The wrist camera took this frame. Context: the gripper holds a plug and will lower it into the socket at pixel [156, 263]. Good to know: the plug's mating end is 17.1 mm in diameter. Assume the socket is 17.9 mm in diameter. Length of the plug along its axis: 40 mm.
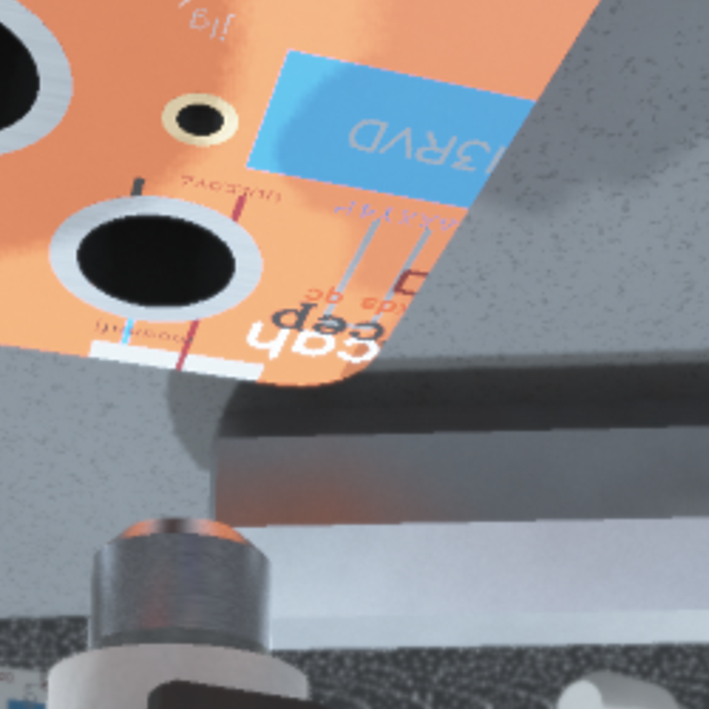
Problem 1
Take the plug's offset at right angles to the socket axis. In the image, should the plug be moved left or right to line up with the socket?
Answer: Left
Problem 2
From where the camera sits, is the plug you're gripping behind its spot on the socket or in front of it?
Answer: In front
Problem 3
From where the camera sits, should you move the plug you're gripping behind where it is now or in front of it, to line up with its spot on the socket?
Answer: Behind
